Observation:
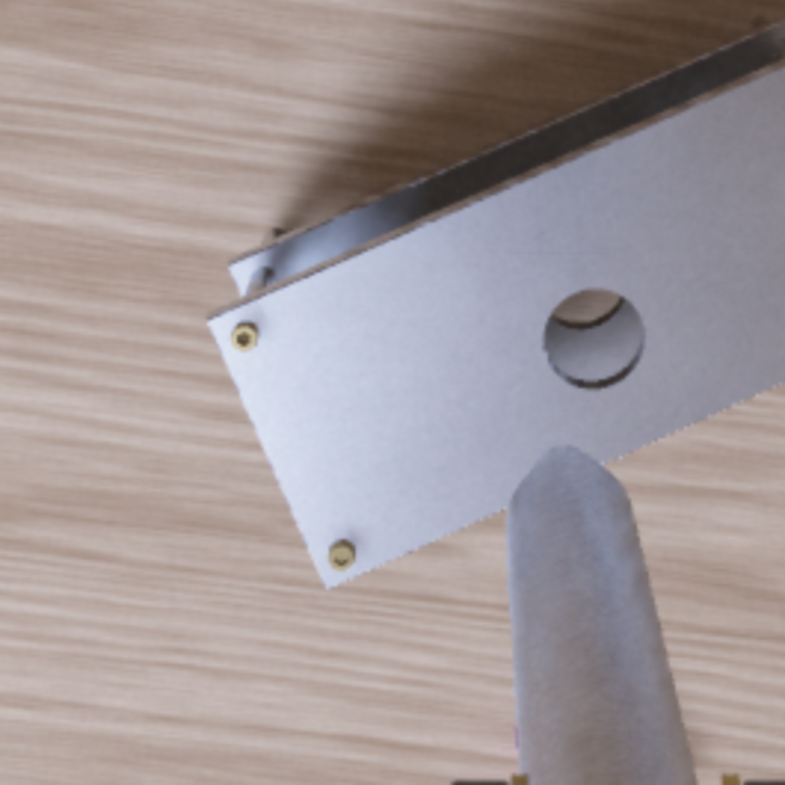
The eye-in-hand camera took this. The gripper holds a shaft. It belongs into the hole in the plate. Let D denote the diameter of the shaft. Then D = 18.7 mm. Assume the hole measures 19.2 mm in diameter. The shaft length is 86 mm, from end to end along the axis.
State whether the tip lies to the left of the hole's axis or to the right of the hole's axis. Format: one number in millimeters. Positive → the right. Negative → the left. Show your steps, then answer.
Tip at [563, 480], hole at [594, 339]
Gap along the axis ≈ 41.0 mm
Pushed straight in, it lands at [542, 337]
Its miss has a component of 50.5 px to the left
Scale that way ≈ 5.35 px/mm
Offset = 50.5 / 5.35 = 9.4 mm
So: -9.4

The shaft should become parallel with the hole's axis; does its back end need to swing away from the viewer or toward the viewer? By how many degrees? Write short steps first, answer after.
If it were straight, the shaft would be seen about 34° from end-on
It's seen about 29° from end-on
Its back end leans 34 - 29 = 5° toward the viewer, so its tip points away from the viewer
So: 5° away

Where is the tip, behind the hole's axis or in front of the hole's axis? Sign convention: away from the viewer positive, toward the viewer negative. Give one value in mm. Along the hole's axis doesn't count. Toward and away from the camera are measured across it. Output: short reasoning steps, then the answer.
Tip at [563, 480], hole at [594, 339]
Gap along the axis ≈ 41.0 mm
Pushed straight in, it lands at [542, 337]
Its miss has a component of 12.2 px toward the viewer
Scale that way ≈ 5.25 px/mm
Offset = 12.2 / 5.25 = 2.3 mm
So: -2.3
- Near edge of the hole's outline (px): [585, 289]
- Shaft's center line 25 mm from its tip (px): [579, 588]
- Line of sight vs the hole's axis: 29°
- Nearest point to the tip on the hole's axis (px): [626, 482]
